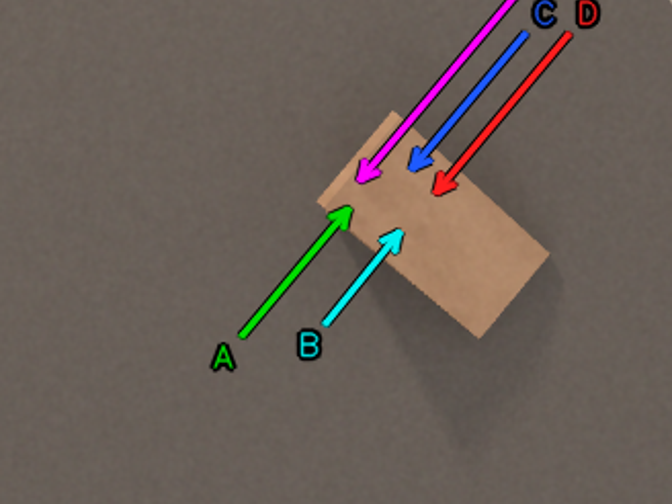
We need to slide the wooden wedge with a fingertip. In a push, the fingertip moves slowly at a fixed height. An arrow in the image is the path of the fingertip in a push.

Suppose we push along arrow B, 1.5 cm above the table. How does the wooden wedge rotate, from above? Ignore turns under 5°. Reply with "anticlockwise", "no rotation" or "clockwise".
no rotation
